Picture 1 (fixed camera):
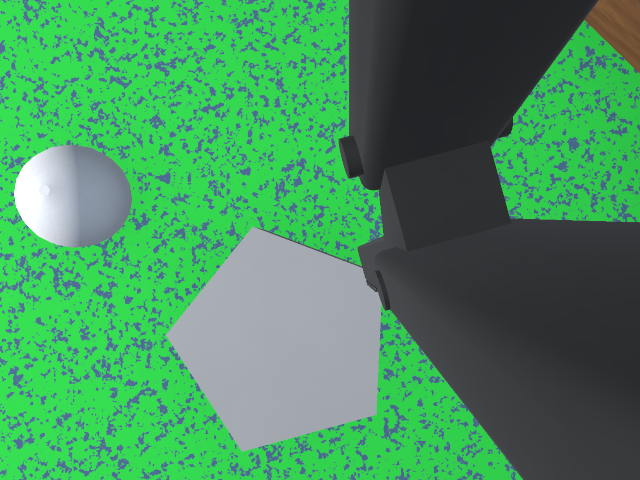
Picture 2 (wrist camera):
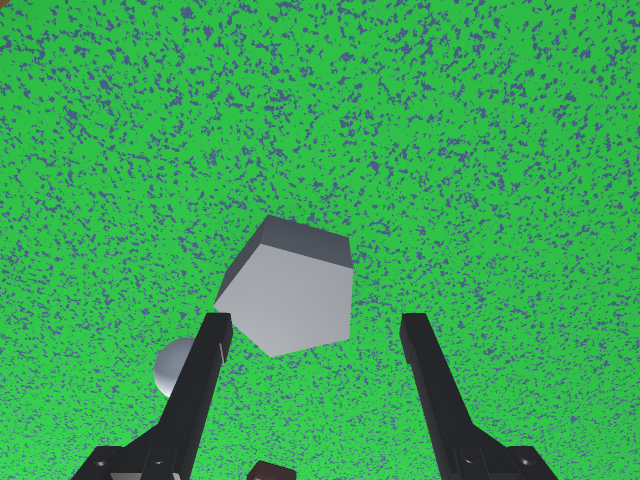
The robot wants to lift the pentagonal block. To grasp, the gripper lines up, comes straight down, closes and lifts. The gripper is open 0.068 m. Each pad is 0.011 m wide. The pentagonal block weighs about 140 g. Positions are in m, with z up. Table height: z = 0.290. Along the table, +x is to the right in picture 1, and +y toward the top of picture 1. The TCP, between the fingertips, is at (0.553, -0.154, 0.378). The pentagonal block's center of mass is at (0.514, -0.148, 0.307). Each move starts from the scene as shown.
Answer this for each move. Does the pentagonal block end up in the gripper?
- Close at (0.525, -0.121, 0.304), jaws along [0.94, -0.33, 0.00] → Yes
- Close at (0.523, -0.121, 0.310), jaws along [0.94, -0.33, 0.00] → Yes
